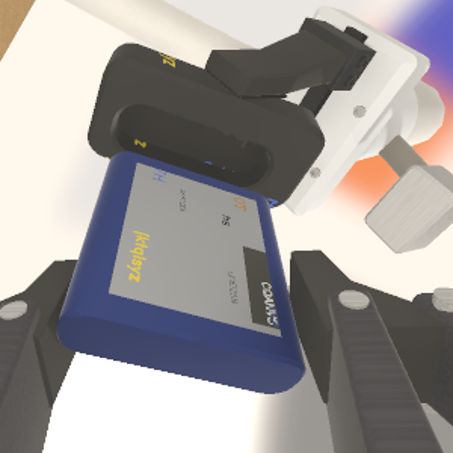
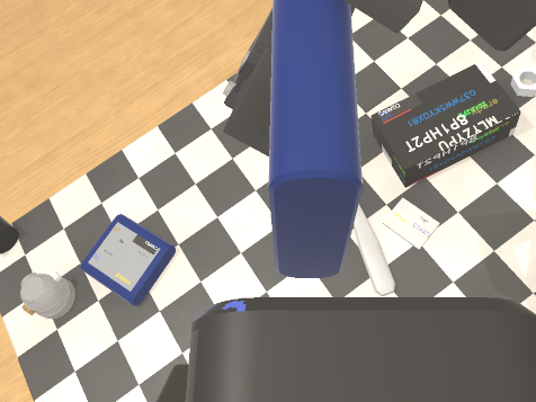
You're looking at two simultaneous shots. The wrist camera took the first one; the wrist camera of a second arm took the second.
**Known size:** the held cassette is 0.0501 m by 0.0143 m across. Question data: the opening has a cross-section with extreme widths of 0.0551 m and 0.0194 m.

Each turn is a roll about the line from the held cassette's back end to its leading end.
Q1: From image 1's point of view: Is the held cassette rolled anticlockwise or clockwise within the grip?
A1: clockwise
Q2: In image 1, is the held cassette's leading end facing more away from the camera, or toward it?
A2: away
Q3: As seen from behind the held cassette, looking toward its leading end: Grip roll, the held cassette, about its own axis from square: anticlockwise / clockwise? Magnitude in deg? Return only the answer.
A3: clockwise, 25.0 degrees
